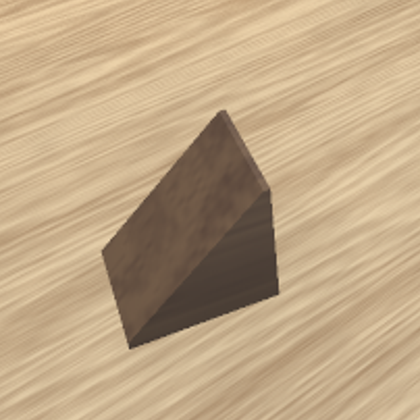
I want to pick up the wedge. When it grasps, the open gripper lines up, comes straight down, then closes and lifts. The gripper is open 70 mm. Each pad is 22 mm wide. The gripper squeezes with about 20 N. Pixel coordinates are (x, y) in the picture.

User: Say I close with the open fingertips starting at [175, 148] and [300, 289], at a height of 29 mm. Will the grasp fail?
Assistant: No.
